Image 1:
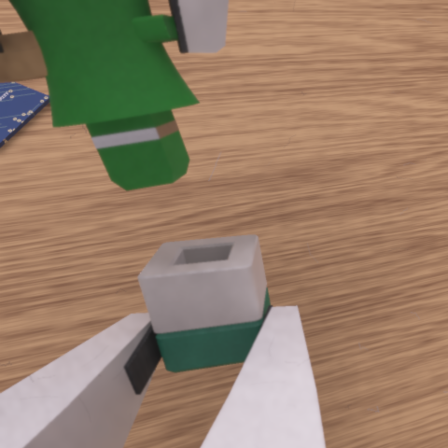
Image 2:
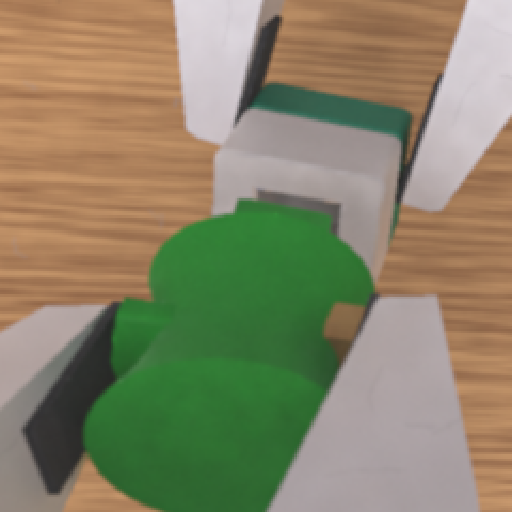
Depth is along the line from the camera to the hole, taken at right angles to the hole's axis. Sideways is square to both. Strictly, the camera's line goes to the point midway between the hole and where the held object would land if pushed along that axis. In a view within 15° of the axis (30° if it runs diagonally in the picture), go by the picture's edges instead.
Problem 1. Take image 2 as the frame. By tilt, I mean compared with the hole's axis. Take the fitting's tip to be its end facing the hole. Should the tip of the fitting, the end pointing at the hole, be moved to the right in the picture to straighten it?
Yes
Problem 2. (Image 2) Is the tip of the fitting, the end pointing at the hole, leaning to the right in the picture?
No
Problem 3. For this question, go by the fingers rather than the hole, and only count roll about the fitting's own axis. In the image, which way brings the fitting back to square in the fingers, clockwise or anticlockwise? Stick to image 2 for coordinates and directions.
anticlockwise
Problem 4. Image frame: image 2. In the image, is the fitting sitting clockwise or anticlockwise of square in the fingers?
clockwise
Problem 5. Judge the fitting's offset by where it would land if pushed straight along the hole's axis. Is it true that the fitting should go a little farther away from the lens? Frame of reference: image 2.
Yes
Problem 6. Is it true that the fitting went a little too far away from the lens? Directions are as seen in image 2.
No
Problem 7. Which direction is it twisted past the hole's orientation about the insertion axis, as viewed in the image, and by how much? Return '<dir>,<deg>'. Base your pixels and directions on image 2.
clockwise,6
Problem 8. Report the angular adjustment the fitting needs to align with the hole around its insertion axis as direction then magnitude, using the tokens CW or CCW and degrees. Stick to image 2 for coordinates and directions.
CCW 6
